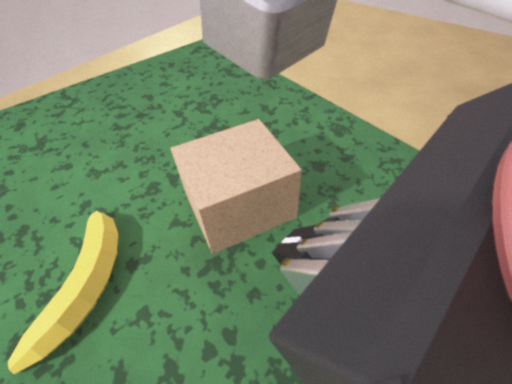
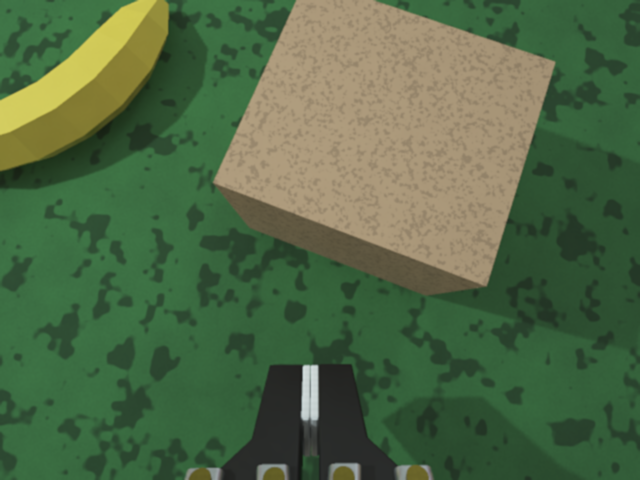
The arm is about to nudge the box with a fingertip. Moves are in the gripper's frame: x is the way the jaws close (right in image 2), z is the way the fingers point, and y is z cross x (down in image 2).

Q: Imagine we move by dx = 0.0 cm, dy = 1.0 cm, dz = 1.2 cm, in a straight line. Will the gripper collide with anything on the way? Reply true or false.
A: false
